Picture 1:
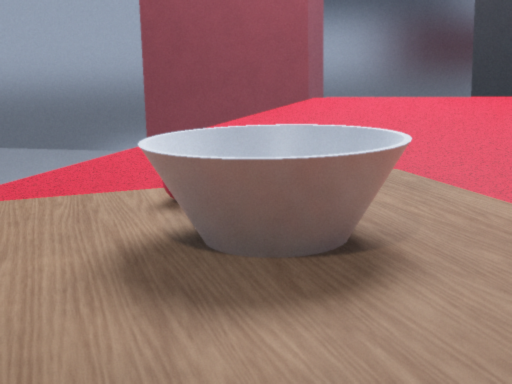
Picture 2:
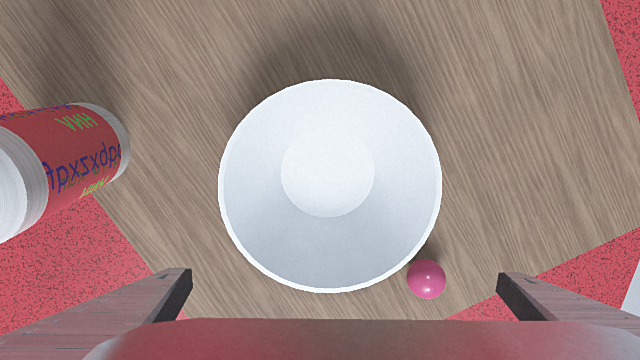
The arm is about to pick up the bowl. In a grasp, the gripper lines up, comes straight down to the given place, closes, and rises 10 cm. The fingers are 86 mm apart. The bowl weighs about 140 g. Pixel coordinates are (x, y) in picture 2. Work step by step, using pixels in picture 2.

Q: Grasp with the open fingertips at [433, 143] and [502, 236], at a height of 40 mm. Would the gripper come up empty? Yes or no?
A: Way in: a finger hits the bowl at [433, 147].
Answer: Yes
